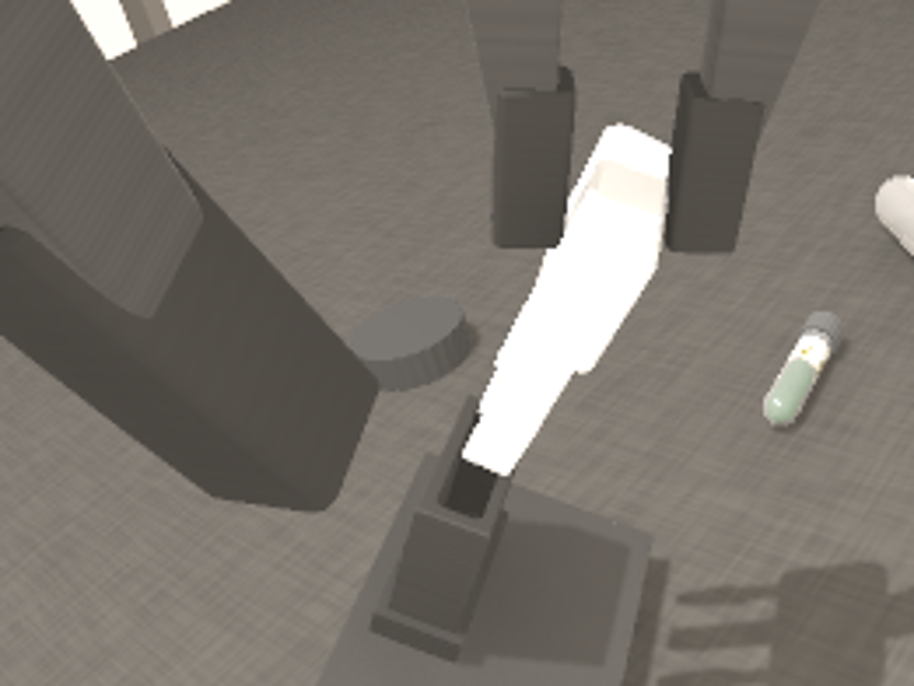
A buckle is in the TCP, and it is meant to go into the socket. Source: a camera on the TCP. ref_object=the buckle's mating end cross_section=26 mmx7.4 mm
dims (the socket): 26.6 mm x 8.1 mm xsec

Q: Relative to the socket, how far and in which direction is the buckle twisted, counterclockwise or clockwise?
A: It's twisted 2.9° counterclockwise.

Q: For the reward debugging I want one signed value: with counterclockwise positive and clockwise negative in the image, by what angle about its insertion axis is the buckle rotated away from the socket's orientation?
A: 2.9°

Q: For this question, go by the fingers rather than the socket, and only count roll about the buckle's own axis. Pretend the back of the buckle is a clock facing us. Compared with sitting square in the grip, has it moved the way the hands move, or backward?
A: It has moved the way the hands move, 15.0°.

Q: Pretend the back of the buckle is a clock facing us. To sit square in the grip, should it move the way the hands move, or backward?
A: It should move backward, 15.0°.

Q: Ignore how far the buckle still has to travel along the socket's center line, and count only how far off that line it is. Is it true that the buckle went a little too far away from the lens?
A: No

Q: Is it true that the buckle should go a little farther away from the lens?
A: Yes

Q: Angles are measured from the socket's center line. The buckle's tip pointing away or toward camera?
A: away

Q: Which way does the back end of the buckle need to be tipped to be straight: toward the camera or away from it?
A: The back end needs to be tipped away from the camera.

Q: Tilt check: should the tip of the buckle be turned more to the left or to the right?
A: right

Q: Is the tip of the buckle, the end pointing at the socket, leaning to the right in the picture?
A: No

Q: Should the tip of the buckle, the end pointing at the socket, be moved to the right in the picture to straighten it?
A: Yes
